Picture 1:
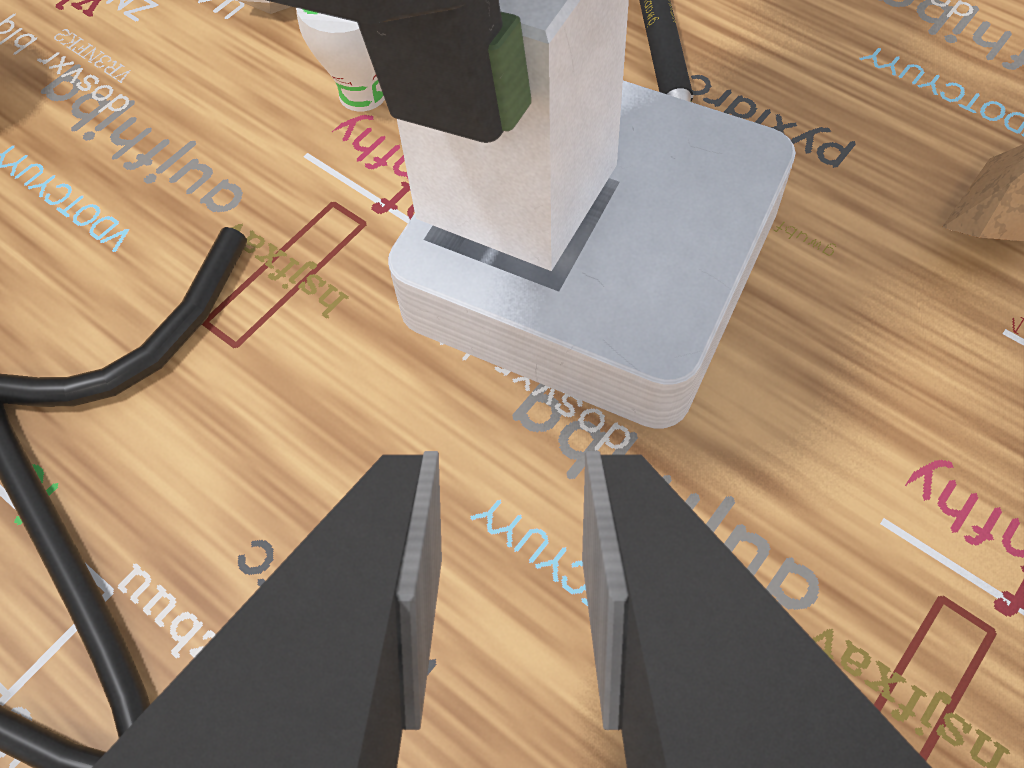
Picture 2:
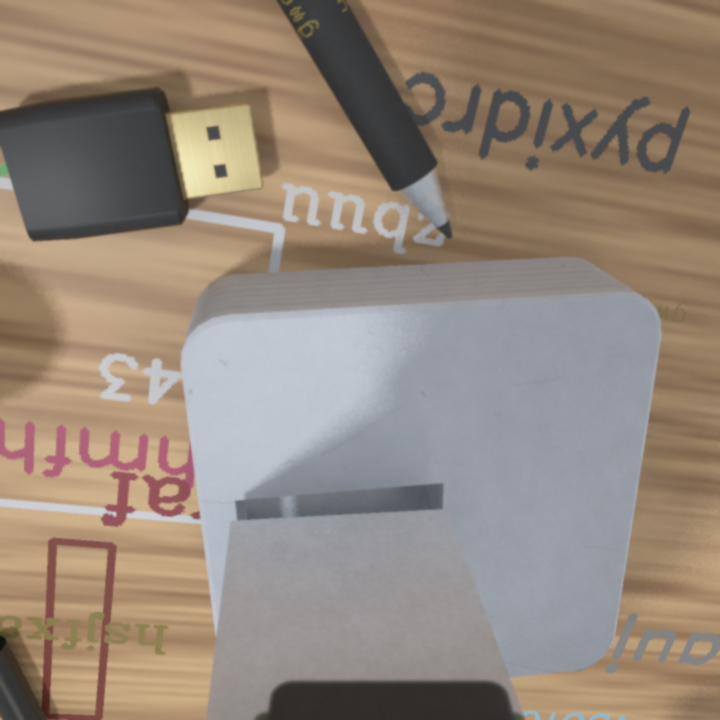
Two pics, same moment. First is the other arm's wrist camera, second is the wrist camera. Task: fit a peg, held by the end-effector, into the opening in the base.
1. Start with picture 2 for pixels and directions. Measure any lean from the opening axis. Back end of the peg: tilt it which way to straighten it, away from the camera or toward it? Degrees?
Away from the camera, 1.8°
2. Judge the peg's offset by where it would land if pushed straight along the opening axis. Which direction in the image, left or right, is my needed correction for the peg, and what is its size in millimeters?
Right, 1.0 mm
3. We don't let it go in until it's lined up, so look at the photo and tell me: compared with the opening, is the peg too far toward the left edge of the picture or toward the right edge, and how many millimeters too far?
Toward the left edge, 1.0 mm
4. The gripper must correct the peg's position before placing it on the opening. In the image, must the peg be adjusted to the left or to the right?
To the right
